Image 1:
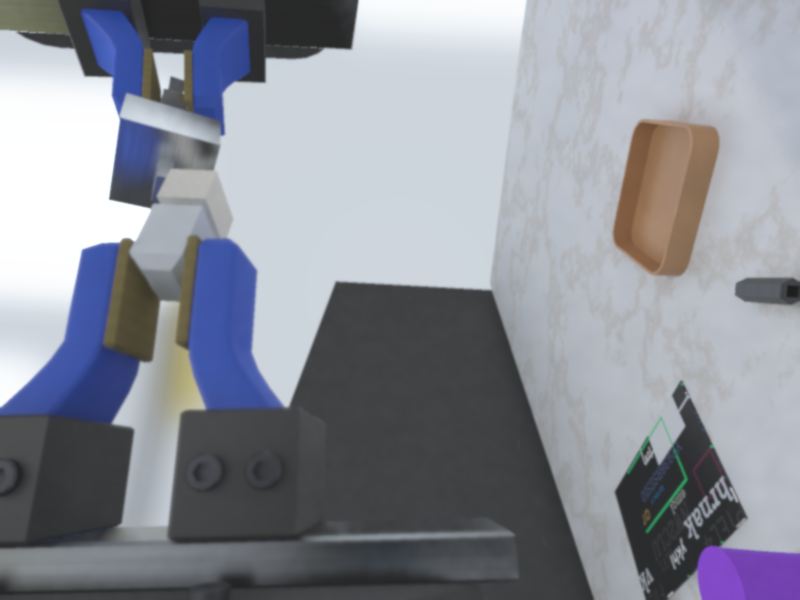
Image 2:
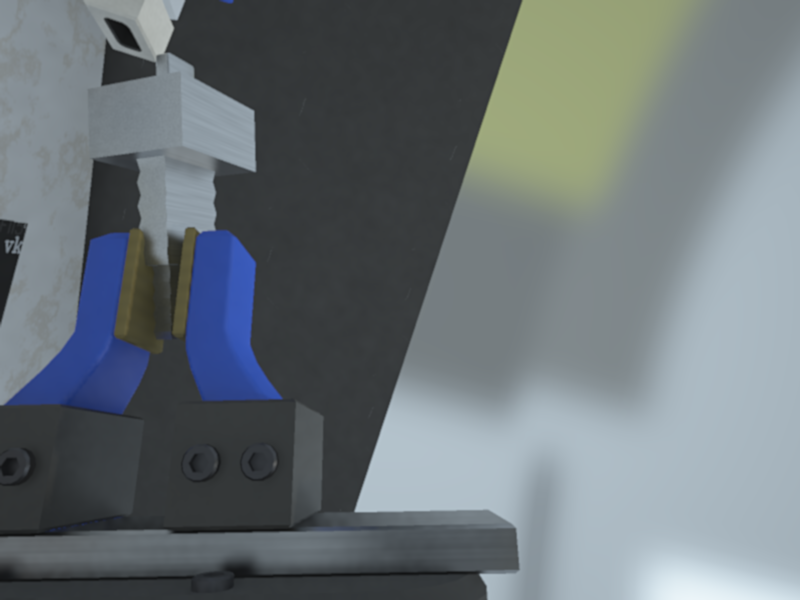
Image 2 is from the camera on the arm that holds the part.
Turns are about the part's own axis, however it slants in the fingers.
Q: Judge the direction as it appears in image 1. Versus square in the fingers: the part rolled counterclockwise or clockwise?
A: Clockwise

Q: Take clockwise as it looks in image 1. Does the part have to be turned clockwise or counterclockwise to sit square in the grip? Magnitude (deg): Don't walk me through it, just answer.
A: Counterclockwise, 18°
